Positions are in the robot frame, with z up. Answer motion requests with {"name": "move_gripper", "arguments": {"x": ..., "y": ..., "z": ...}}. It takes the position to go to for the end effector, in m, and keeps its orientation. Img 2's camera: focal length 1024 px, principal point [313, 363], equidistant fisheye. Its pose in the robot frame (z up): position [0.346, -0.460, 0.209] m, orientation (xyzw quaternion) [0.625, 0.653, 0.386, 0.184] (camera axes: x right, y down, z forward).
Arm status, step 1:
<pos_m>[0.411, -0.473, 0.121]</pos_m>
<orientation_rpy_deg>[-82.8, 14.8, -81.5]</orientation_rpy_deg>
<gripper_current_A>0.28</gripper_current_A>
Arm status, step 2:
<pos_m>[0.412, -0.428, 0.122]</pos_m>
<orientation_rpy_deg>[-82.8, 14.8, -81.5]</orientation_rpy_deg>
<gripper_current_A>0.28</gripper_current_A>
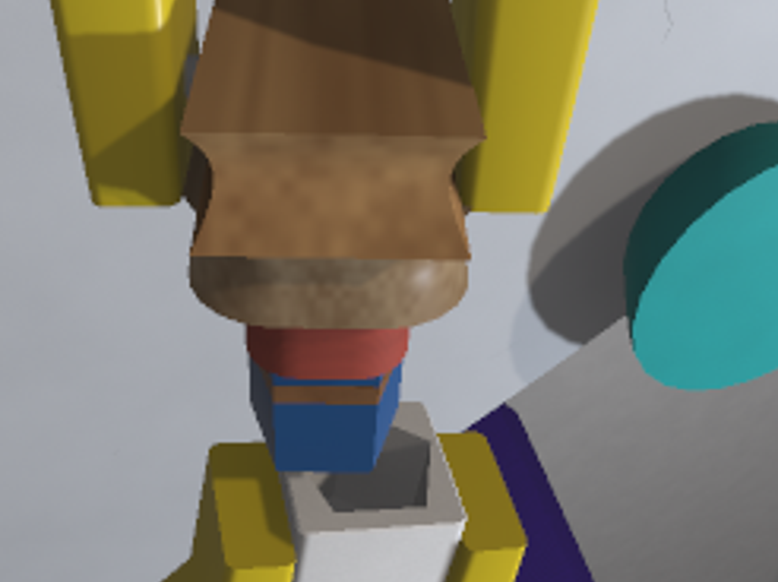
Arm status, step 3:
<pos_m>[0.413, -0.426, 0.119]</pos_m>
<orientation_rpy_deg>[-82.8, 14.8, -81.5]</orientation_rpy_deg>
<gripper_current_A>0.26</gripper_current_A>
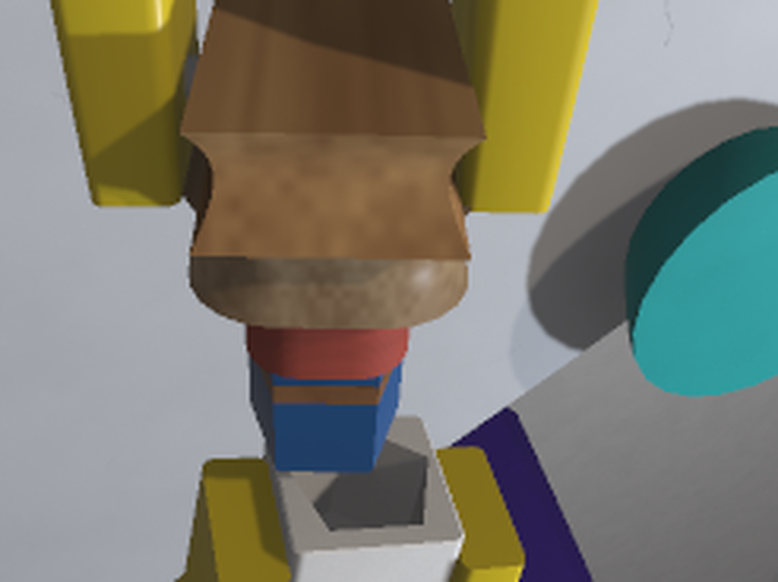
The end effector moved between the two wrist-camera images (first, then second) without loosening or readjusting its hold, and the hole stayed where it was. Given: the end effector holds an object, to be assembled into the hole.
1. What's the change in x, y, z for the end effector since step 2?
[0.001, 0.002, -0.003]
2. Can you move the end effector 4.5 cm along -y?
{"name": "move_gripper", "arguments": {"x": 0.413, "y": -0.471, "z": 0.119}}
